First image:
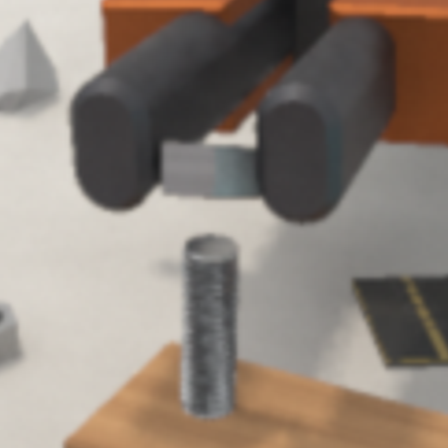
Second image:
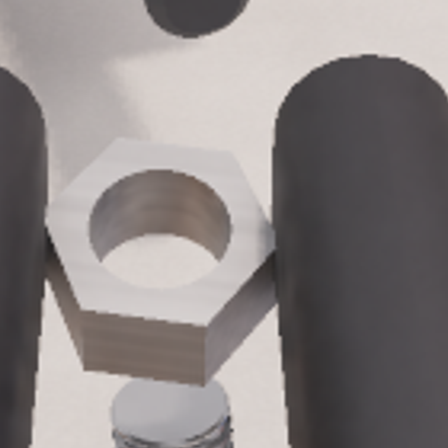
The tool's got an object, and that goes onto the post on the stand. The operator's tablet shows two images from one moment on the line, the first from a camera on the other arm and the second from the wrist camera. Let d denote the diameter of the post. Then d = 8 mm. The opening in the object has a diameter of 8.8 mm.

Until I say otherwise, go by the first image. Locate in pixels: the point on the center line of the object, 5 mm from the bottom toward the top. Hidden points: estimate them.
[211, 158]
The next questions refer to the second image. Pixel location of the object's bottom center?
[159, 292]
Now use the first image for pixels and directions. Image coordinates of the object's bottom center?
[209, 196]
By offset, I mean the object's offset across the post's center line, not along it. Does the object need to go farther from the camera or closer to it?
Farther from the camera, by 1.1 mm.
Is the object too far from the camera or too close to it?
Too close to the camera, by 1.1 mm.
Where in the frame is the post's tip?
[211, 245]
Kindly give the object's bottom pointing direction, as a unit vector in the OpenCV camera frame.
[-0.05, 0.98, 0.18]
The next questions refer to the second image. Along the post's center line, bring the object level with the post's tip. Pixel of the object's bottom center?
[169, 391]
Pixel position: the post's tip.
[169, 403]
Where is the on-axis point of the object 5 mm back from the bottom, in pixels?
[159, 244]
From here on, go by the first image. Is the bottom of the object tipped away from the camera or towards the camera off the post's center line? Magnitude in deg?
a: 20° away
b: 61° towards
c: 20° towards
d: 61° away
c
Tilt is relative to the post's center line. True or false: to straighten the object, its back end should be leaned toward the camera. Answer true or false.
true
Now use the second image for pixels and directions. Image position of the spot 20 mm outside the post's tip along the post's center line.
[142, 134]
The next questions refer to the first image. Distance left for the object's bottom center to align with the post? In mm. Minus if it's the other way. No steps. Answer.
-0.3
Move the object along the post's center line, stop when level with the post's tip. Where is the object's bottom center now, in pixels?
[208, 249]
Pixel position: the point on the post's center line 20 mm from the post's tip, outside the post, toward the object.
[214, 105]
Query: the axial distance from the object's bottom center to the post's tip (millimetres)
7.7
